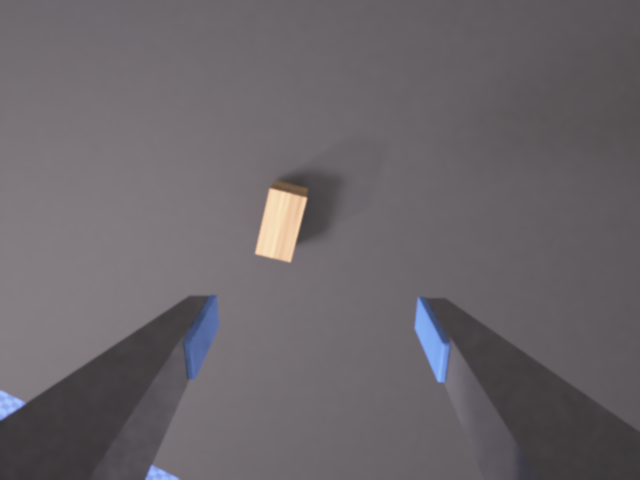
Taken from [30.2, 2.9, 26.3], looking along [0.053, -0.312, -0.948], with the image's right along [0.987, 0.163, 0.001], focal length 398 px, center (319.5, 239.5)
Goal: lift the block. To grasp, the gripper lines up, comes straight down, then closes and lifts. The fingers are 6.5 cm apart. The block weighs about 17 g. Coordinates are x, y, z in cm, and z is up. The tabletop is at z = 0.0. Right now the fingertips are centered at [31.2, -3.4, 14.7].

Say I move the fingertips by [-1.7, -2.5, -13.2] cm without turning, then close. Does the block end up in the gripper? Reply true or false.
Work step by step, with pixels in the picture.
Open fingertips: [237, 242] and [335, 243]
Their height above the table: 1.5 cm
Way in: clear.
The fingers overlap it by 1.4 cm from their tips.
Width at the pads: 2.3 cm
Once gripped, the pads press on it head-on.
Weight: about 17 g
Center of mass: [282, 220], 1.7 cm horizontally from the middle of where it's gripped
The pads can hold that.
Answer: true

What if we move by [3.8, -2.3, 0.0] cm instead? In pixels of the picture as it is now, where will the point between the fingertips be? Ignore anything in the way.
[412, 385]

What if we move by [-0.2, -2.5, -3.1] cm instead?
[303, 327]

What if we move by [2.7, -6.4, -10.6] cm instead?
[344, 324]

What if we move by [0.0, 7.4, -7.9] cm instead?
[344, 86]

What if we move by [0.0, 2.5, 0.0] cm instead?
[330, 239]

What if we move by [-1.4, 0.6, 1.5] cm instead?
[273, 310]
